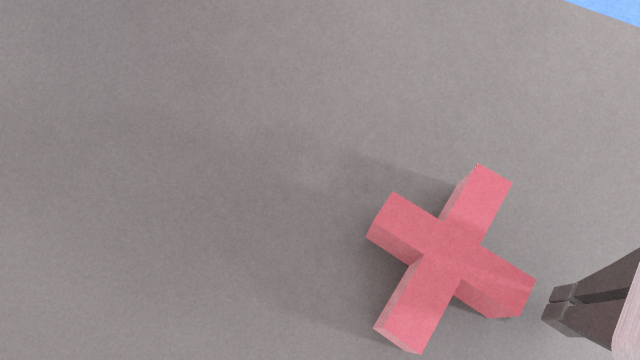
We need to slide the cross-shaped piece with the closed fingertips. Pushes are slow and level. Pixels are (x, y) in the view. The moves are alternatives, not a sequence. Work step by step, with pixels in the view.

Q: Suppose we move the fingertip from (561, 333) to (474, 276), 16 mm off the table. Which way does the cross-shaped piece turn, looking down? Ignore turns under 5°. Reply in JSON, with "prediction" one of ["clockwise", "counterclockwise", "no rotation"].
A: Center of mass: (441, 256)
The line of the push goes through the center of mass.
That leaves almost no lever to turn it.
Answer: {"prediction": "no rotation"}

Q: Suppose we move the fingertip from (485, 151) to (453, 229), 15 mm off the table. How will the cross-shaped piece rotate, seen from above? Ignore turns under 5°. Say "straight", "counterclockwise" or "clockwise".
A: Center of mass: (441, 256)
The line of the push goes through the center of mass.
That leaves almost no lever to turn it.
Answer: straight

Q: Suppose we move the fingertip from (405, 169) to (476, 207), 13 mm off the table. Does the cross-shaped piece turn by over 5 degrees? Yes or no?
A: Center of mass: (441, 256)
Looking along the push, its line passes 32 mm left of the center of mass.
Pushing on the left turns it clockwise.
Answer: Yes
